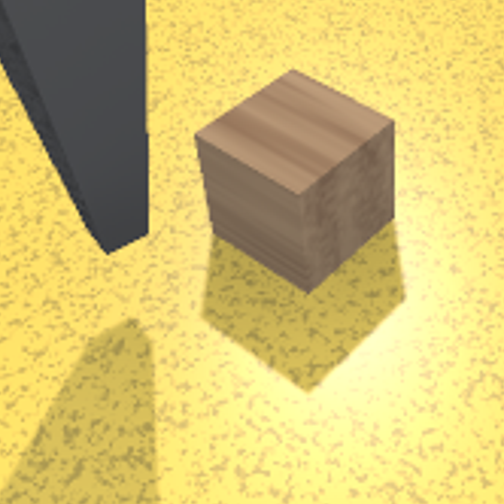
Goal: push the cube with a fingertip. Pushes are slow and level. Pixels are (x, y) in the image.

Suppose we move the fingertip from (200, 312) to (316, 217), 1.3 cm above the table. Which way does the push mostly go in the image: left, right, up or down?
right

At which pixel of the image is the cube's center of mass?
(300, 178)

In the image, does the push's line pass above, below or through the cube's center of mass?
Below it

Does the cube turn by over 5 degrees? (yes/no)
yes
